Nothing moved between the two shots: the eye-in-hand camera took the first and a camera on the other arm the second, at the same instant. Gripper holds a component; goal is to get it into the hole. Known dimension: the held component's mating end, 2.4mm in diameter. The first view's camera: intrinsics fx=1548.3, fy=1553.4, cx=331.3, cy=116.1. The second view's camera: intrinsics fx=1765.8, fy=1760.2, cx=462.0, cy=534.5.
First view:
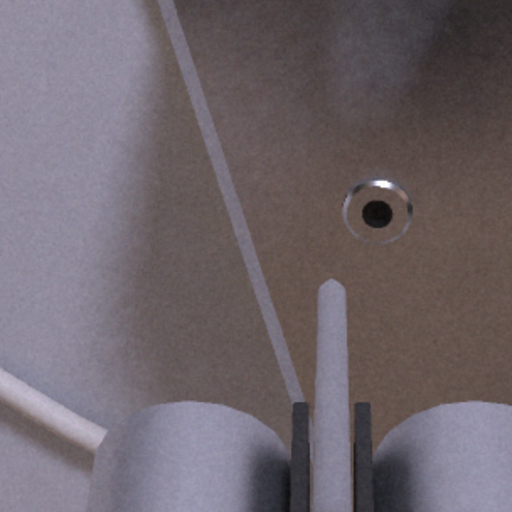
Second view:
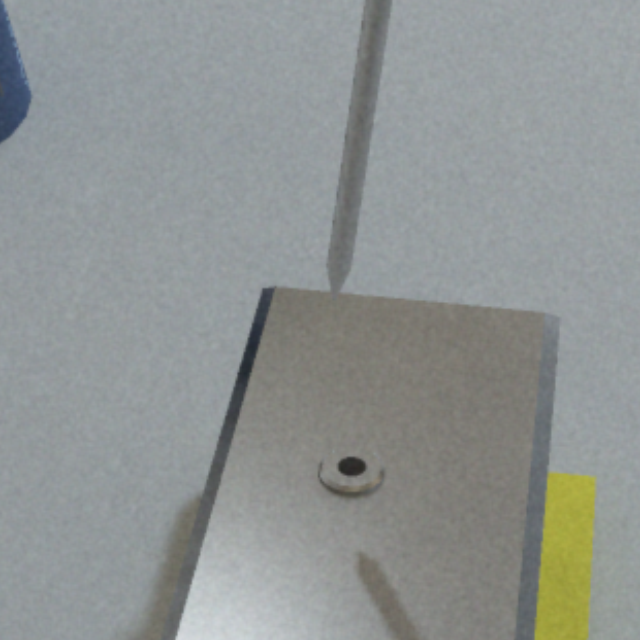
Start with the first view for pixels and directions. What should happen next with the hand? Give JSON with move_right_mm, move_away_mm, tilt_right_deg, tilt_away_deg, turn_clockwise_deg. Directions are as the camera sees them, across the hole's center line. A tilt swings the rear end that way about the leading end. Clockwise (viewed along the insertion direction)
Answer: {"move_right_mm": 3.3, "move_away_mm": 2.0, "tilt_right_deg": -3, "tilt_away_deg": 9, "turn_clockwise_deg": 0}
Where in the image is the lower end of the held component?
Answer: (331, 280)
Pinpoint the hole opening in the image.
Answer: (377, 214)
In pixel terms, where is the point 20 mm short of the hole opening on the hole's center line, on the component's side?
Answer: (366, 313)
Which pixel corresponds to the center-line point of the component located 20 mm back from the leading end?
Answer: (331, 370)
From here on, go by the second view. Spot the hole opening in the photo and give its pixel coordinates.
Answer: (351, 466)
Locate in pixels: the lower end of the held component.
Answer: (333, 299)
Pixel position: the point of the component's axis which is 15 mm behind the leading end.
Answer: (355, 158)
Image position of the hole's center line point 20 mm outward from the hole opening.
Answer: (353, 309)
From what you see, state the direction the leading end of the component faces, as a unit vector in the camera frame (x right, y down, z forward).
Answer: [-0.17, 0.78, 0.60]
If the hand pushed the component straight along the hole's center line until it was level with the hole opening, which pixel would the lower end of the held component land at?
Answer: (333, 444)
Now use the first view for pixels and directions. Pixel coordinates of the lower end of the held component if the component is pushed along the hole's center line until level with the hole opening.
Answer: (345, 191)
